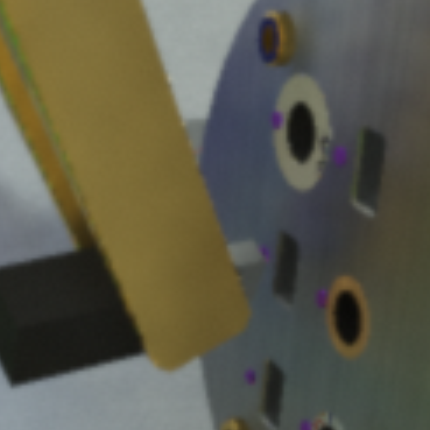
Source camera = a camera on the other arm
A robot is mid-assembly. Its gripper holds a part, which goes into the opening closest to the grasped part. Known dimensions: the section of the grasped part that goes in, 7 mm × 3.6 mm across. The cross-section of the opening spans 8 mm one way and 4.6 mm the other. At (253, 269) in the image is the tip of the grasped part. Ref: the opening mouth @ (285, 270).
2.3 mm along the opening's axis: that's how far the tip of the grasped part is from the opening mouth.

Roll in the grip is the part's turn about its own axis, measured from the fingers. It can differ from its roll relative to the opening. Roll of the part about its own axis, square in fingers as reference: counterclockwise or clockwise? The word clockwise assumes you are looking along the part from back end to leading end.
Clockwise
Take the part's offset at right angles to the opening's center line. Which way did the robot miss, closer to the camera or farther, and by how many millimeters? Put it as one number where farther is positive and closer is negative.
+4 mm
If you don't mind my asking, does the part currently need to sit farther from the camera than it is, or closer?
closer
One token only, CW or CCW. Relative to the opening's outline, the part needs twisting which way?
CCW
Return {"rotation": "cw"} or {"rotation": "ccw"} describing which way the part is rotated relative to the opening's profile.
{"rotation": "cw"}
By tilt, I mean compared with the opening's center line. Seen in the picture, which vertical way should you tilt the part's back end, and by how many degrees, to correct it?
Up, 7°
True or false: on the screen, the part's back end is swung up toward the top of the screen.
False
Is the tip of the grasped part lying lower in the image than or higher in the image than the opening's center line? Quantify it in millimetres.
0 mm
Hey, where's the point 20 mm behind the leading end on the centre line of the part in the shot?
(102, 305)
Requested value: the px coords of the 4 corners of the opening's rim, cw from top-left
(280, 231), (298, 244), (291, 308), (273, 294)
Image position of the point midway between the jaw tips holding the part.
(181, 325)
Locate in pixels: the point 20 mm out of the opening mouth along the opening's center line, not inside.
(128, 286)
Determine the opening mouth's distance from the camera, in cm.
16.3 cm
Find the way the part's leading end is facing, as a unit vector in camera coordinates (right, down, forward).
[0.91, -0.25, 0.34]
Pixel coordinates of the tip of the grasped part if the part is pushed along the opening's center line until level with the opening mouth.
(271, 268)
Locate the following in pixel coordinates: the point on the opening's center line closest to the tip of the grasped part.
(267, 272)
